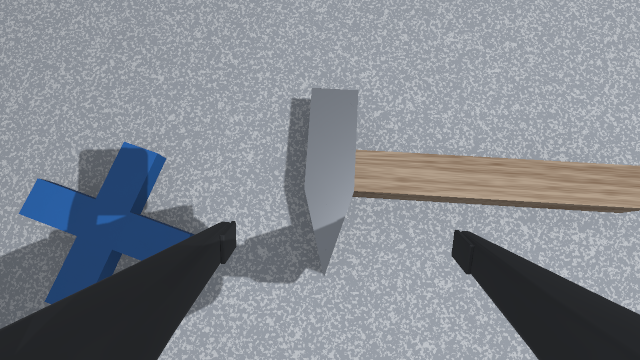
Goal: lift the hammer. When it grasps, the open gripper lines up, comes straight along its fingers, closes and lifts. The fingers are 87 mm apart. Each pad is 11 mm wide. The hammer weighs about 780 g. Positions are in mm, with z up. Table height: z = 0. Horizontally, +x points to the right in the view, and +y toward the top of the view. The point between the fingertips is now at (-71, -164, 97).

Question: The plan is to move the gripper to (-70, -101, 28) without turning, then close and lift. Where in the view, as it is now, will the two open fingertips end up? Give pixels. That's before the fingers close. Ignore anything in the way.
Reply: (270, 142) and (405, 146)

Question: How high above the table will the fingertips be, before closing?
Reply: 28 mm

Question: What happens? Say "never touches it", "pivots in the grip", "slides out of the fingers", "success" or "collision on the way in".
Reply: success

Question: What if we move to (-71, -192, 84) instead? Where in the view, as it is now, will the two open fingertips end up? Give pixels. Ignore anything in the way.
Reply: (241, 301) and (446, 310)

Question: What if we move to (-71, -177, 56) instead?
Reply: (255, 264) and (424, 271)

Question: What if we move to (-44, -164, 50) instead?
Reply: (308, 238) and (470, 244)

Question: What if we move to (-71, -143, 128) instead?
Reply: (215, 165) and (482, 174)

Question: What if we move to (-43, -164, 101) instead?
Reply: (305, 233) and (529, 242)

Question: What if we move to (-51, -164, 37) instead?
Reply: (297, 239) and (447, 245)

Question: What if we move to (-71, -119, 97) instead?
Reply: (241, 128) and (443, 135)
